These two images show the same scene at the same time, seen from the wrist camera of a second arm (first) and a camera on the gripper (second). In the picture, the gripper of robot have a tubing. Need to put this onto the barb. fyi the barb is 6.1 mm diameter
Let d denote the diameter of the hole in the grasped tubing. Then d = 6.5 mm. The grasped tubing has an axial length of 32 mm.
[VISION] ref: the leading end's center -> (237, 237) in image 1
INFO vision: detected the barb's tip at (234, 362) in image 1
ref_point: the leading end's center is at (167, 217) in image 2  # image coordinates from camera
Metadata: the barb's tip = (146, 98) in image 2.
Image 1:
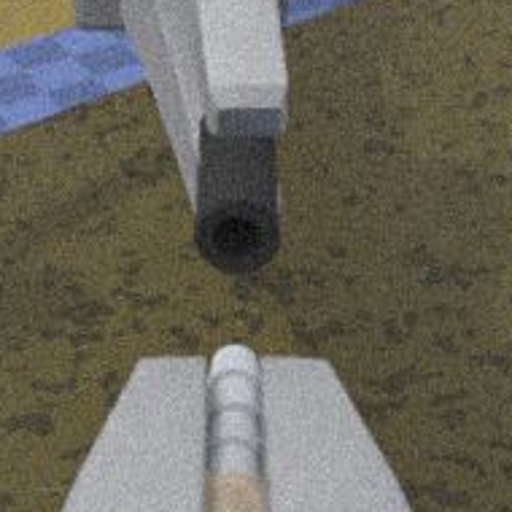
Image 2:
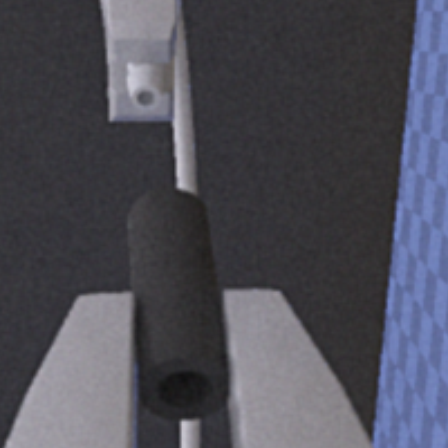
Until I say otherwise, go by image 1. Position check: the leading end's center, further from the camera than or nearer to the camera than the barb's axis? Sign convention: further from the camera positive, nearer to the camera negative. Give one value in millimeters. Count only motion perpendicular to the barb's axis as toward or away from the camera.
2.8

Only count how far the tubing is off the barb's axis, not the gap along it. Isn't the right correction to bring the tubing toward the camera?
Yes

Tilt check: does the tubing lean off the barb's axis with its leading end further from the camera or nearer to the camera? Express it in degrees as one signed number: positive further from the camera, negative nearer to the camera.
-2

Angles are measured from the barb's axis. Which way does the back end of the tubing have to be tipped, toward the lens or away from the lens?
Toward the lens

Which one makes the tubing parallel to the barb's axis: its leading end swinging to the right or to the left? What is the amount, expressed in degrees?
0 degrees
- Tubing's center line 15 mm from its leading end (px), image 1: (237, 182)
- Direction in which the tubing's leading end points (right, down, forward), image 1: [-0.05, 0.47, -0.88]
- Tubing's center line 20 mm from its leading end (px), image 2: (178, 319)
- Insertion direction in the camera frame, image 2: [0.00, -0.60, 0.80]
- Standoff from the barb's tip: 29.3 mm
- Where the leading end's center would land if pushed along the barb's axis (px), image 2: (163, 98)
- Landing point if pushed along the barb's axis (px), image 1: (235, 382)

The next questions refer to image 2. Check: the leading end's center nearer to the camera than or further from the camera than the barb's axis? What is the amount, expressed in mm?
0.2 mm further

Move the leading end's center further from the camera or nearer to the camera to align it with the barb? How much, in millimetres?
0.2 mm nearer
